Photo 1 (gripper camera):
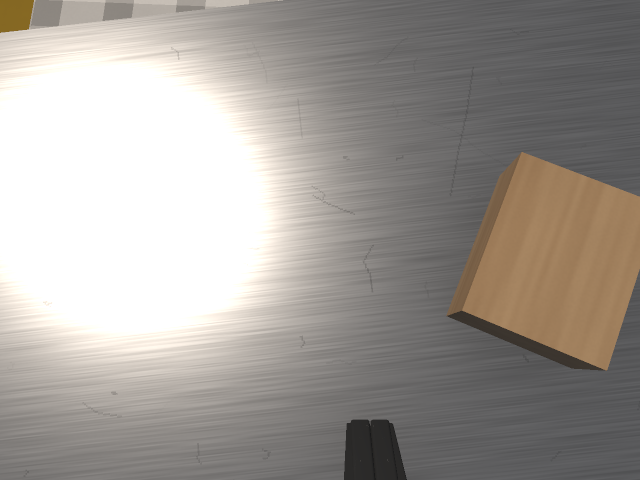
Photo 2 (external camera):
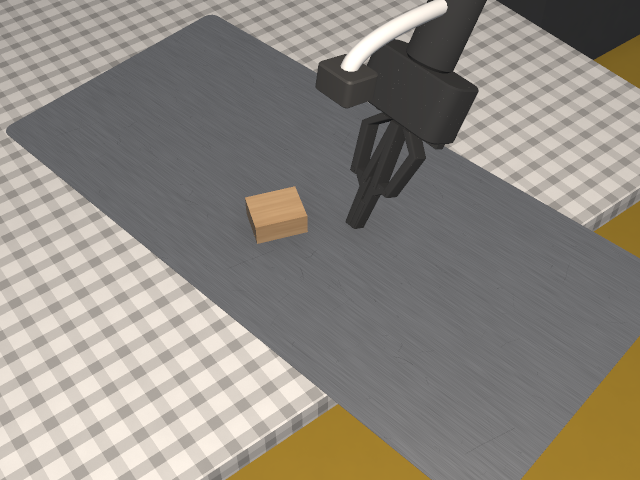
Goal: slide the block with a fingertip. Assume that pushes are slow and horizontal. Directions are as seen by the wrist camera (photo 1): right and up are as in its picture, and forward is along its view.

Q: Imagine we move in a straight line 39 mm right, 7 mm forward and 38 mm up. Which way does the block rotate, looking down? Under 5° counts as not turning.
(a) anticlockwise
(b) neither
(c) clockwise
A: b
